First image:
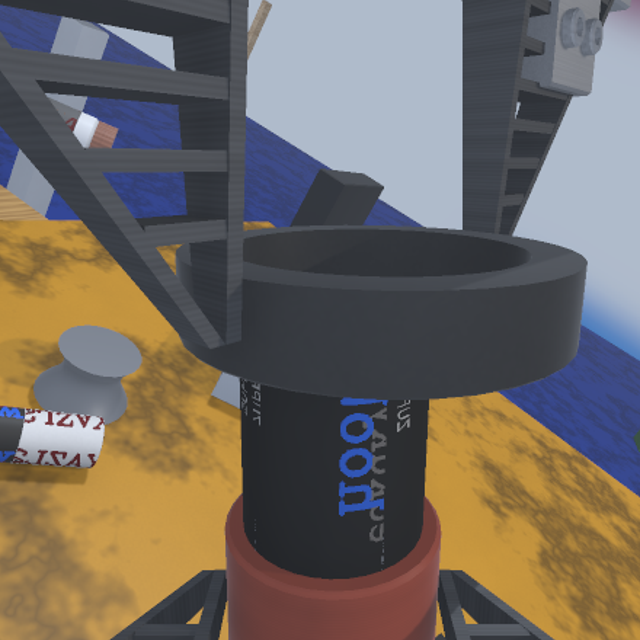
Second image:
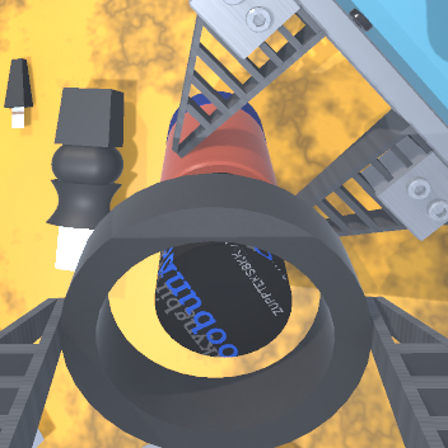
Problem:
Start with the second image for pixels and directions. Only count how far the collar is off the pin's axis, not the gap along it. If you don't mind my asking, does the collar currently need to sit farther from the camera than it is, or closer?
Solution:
farther
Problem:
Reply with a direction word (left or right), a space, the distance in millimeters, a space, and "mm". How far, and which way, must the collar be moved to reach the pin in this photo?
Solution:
right 1.6 mm
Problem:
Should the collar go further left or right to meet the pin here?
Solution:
right
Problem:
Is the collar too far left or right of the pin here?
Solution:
left
